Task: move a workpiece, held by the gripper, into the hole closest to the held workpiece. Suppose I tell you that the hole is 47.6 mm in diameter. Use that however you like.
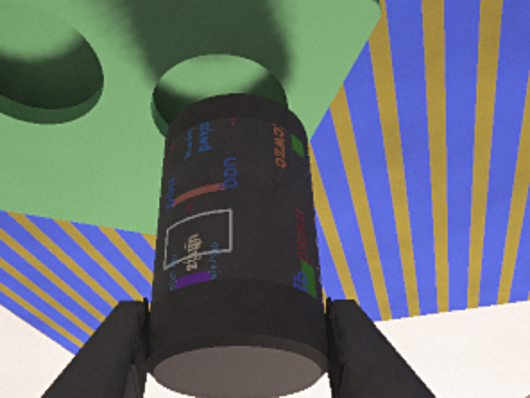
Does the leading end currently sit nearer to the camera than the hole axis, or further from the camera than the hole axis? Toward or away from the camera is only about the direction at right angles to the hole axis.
Nearer
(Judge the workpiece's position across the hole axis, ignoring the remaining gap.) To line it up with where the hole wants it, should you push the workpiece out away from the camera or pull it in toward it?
Push out
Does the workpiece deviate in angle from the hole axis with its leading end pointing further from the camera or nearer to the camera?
Nearer
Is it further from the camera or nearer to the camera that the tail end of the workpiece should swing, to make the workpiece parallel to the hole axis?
Nearer
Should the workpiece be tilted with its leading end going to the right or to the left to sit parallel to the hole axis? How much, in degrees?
0 deg
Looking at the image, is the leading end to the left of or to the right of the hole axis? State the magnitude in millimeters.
5.7 mm right
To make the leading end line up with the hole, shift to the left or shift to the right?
Left
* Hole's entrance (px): (219, 112)
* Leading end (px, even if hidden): (236, 142)
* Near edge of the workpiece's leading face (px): (237, 93)
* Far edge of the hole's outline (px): (220, 158)
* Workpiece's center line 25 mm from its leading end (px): (236, 205)
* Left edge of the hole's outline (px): (151, 111)
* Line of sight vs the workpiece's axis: 48 deg
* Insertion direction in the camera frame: [0.00, -0.83, 0.56]
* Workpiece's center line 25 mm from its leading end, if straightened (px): (236, 203)
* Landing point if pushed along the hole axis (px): (235, 105)
